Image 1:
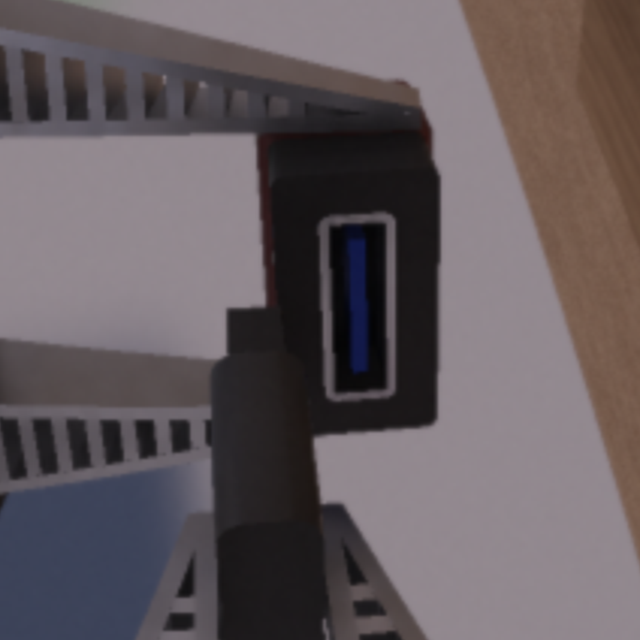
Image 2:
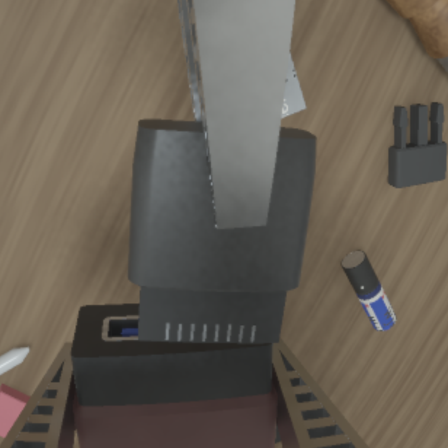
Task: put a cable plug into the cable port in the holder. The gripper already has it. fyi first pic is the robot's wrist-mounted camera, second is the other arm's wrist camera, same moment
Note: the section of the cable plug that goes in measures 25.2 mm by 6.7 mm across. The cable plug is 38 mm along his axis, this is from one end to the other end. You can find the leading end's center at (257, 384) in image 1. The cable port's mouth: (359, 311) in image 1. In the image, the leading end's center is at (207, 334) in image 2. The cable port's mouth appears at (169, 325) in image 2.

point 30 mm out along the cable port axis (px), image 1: (387, 449)
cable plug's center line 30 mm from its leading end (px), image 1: (269, 559)
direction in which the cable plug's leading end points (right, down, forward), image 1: [-0.08, -0.41, 0.91]
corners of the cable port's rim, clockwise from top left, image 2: (109, 319), (228, 312), (233, 329), (107, 337)
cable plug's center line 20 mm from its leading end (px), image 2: (217, 232)
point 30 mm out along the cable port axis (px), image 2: (162, 188)
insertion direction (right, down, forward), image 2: [0.03, 0.98, 0.20]
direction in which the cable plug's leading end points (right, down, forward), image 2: [-0.07, 0.98, 0.17]
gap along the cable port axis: 6.0 mm
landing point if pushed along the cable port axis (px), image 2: (208, 360)
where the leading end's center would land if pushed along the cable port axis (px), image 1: (256, 359)
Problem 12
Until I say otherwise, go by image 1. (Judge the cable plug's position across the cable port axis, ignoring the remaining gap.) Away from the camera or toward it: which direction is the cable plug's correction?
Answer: Toward the camera.
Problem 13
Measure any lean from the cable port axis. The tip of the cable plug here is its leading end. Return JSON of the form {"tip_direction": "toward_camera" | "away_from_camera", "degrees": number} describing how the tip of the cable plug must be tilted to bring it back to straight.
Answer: {"tip_direction": "away_from_camera", "degrees": 6.3}
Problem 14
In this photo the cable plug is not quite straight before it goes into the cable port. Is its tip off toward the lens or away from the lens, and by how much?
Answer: Toward the lens, 6.3°
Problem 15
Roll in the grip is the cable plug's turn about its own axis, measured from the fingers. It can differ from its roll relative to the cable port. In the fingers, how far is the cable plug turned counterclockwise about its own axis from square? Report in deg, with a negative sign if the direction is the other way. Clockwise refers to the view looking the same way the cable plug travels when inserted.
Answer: -0.8
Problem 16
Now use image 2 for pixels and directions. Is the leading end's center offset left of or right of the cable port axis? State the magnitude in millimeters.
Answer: right, 7.2 mm
